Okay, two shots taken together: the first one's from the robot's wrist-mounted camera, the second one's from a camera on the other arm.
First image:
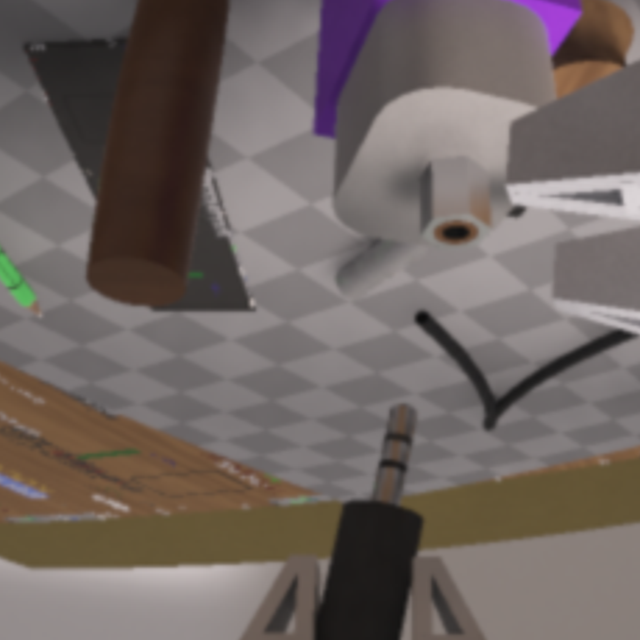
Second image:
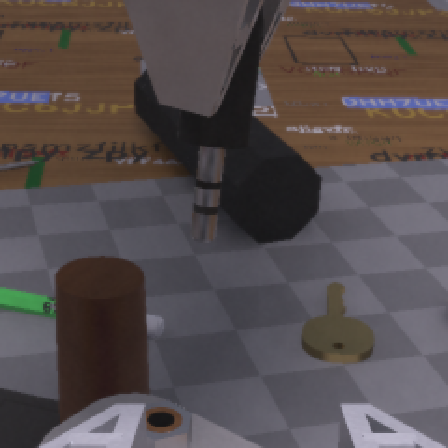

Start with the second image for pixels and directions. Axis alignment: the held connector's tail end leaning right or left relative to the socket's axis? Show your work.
Leading end at (202, 239)
10 mm back along its center line: (210, 170)
If it were straight, that would be at (204, 173)
The difference has a component of 6.2 px right
At about 7.34 px/mm, that's 6.2 / 7.34 = 0.8 mm
Its tail end leans asin(0.8 / 10) = 5° that way, so its leading end points left
Final answer: Right
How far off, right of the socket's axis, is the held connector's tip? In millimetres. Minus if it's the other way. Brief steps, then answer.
Leading end at (202, 239), socket at (161, 419)
Gap along the axis ≈ 27.4 mm
Pushed straight in, it lands at (198, 397)
Its miss has a component of 36.7 px right
Scale that way ≈ 6.5 px/mm
Offset = 36.7 / 6.5 = 5.6 mm
Final answer: 5.6
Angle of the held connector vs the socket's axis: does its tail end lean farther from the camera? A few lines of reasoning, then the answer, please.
Leading end at (202, 239)
10 mm back along its center line: (210, 170)
If it were straight, that would be at (204, 173)
The difference has a component of 4.9 px farther from the camera
At about 2.86 px/mm, that's 4.9 / 2.86 = 1.7 mm
Its tail end leans asin(1.7 / 10) = 10° that way, so its leading end points closer to the camera
Final answer: Yes
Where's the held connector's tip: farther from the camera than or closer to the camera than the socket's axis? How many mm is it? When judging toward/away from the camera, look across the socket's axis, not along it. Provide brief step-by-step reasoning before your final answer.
The second image: leading end at (202, 239), socket at (161, 419)
The first image: leading end at (405, 407), socket at (456, 232)
Let g be the gap along the axis, d the offset away from the second image's camera, and s the offset to the right in the second image
s ≈ 5.6 mm
In the second image it looks 25.3 mm out along the axis: 0.8 g + 0.6 d - 0.01 s = 25.3
In the first image it looks -7.2 mm across the axis (right is positive): -0.96 d - 0.28 s = -7.2
Solving: g = 27.3 mm, d = 5.9 mm
Final answer: Farther, 5.9 mm
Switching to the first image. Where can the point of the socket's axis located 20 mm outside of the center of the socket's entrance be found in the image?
(461, 362)
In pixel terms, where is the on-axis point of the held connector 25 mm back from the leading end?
(364, 601)
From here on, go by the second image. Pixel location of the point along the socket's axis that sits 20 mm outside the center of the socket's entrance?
(161, 305)
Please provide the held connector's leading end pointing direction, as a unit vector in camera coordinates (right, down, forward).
[-0.12, 0.91, 0.39]
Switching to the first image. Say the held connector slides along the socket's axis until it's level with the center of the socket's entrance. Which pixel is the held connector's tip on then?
(403, 220)
